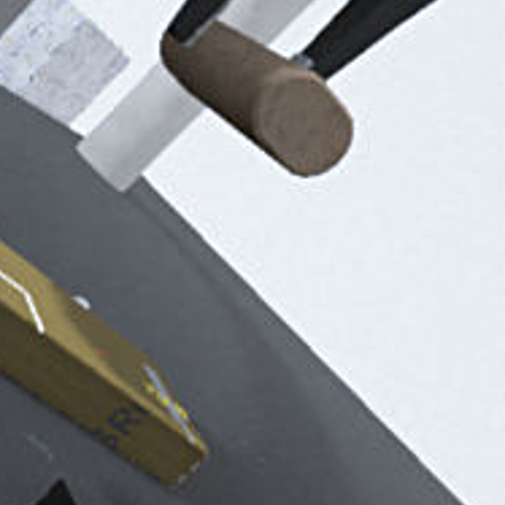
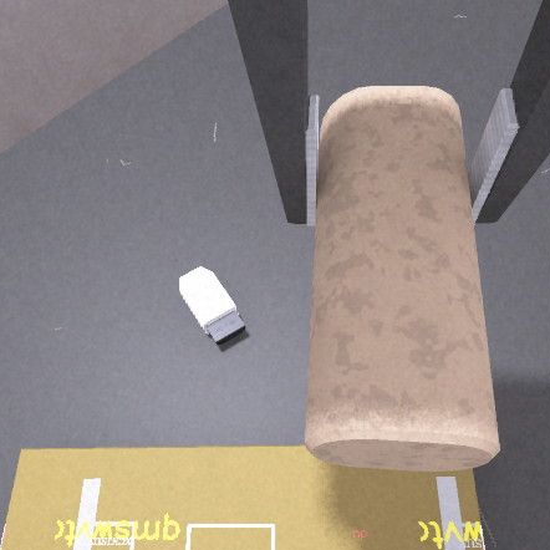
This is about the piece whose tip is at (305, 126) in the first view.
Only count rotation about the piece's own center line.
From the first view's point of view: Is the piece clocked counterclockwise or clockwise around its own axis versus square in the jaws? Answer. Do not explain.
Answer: clockwise
